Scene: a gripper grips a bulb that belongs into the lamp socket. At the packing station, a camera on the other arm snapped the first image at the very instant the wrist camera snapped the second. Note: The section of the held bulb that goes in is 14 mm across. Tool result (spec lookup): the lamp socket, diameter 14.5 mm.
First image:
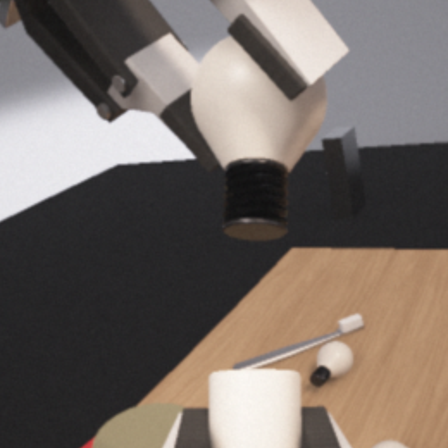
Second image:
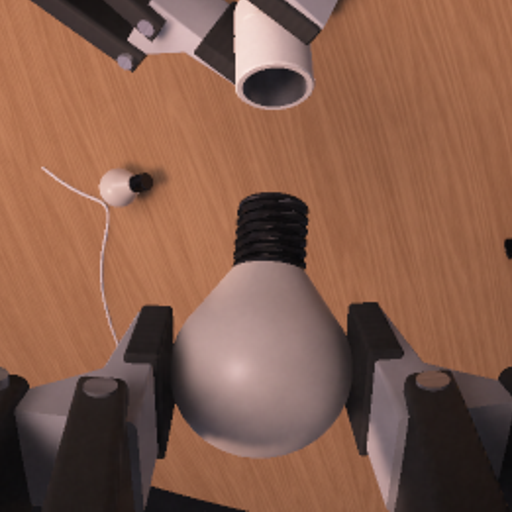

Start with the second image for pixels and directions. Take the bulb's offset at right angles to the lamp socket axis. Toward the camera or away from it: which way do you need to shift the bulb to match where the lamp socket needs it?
Away

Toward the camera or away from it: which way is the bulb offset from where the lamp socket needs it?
Toward

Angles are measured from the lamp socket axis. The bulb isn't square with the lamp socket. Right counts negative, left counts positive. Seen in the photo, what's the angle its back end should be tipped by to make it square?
-5°

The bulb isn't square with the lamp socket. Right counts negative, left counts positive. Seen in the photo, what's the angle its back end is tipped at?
5°
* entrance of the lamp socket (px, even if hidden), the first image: [254, 374]
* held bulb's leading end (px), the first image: [254, 232]
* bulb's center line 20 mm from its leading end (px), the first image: [257, 145]
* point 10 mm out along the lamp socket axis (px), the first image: [254, 324]
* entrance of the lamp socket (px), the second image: [275, 88]
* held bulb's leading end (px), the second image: [273, 206]
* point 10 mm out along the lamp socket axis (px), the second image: [277, 125]
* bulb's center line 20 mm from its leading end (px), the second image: [266, 304]
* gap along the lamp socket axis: 29.2 mm
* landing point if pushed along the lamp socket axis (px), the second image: [268, 86]
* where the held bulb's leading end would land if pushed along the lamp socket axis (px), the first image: [256, 373]

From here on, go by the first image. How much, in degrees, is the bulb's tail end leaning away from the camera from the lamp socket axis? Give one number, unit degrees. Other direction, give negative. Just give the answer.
-4

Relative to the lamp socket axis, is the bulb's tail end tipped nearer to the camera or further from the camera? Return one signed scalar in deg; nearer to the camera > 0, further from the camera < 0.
+4

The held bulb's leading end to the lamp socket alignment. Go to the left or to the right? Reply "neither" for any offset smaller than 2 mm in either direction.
neither
